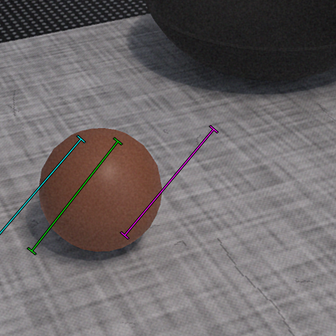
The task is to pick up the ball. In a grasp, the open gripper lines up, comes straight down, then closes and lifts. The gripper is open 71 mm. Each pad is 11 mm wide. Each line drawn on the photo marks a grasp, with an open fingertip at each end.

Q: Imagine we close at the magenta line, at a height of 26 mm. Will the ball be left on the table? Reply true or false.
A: true
